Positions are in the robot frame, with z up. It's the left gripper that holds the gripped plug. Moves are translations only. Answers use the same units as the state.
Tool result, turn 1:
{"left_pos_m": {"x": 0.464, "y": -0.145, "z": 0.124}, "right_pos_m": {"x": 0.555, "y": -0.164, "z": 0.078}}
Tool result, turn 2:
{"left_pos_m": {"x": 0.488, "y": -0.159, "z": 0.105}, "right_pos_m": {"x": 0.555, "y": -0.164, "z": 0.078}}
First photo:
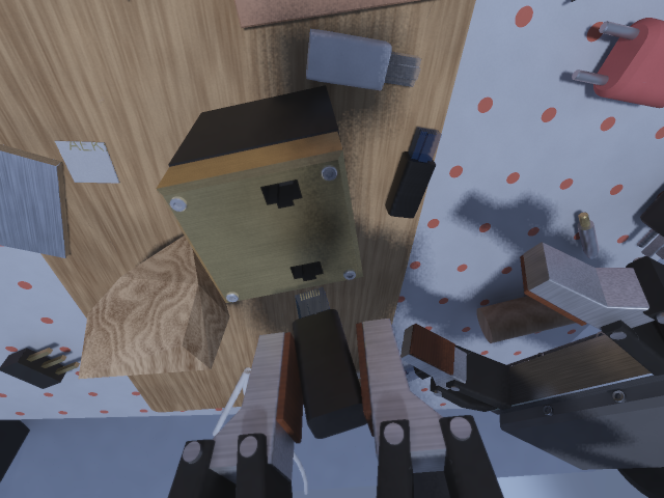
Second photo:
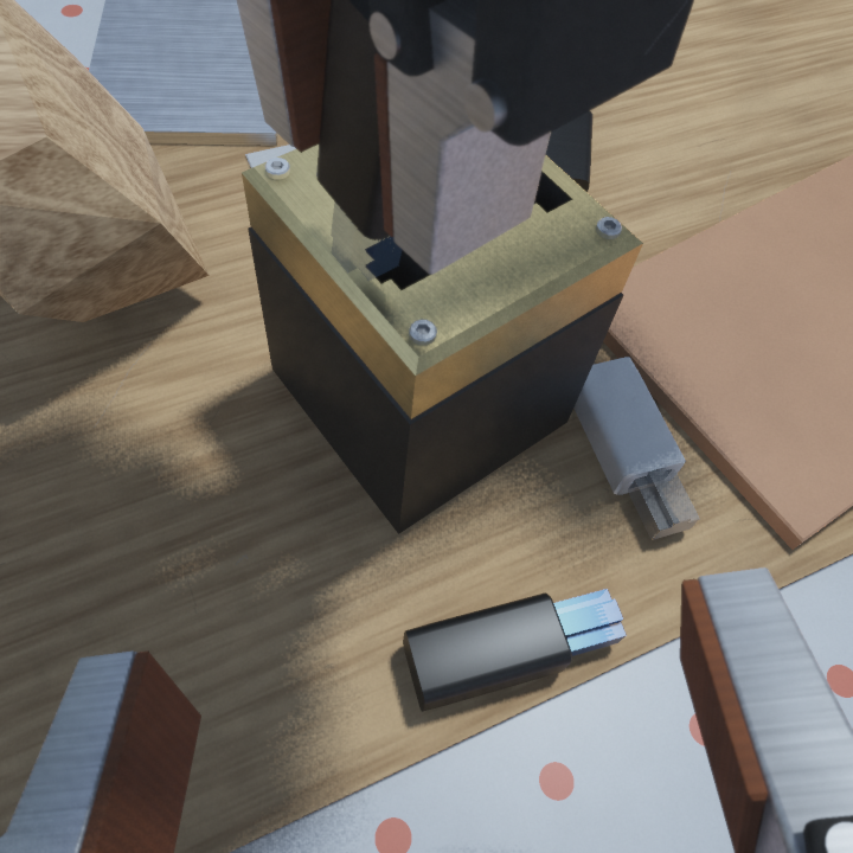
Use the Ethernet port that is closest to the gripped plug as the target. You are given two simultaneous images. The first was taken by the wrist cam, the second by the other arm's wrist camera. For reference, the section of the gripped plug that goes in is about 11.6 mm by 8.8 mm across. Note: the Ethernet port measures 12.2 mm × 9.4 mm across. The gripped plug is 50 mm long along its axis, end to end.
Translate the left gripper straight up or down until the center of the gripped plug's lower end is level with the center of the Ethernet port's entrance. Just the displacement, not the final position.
{"x": 0.000, "y": 0.000, "z": -0.007}
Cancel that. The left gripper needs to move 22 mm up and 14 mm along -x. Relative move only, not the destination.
{"x": -0.014, "y": 0.000, "z": 0.022}
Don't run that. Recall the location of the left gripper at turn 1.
{"x": 0.464, "y": -0.145, "z": 0.124}
